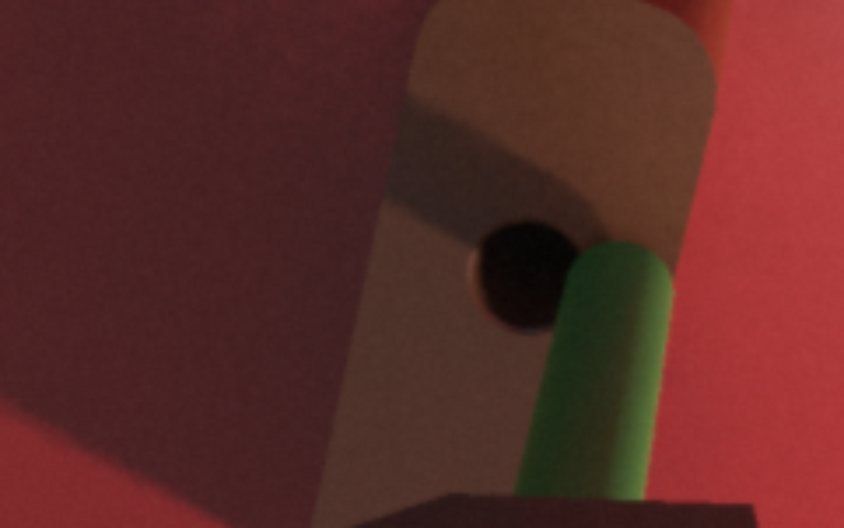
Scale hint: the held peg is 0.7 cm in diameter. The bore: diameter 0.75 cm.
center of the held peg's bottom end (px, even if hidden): [620, 286]
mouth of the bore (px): [527, 277]
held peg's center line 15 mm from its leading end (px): [600, 386]
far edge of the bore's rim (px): [511, 327]
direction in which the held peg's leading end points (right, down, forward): [0.00, -0.33, 0.94]
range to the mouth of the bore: 16.5 cm
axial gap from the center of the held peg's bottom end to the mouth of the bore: 0.0022 m
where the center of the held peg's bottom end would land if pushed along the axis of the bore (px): [622, 277]
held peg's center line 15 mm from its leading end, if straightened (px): [601, 360]
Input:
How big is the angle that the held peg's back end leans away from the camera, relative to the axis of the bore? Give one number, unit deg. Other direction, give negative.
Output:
6
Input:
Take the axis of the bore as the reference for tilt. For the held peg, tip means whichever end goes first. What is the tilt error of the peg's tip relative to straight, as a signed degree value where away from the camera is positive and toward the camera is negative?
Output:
-6°
